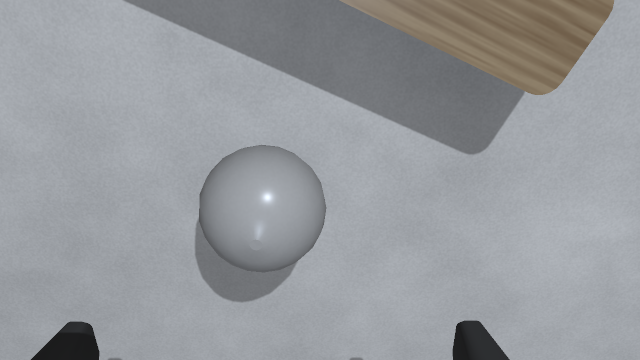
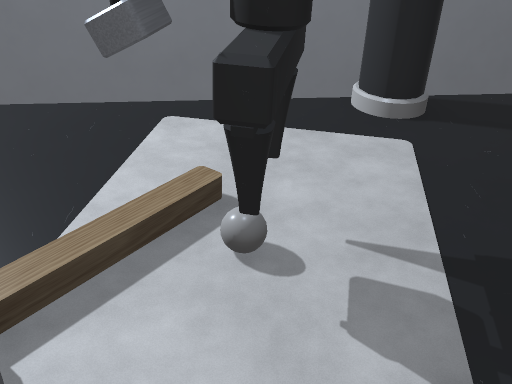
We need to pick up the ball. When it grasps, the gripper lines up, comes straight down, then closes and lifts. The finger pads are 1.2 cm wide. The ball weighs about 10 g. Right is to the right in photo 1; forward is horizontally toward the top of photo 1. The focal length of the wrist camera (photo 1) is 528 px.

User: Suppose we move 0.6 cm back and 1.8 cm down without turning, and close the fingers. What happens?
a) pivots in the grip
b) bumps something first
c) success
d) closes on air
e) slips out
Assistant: d
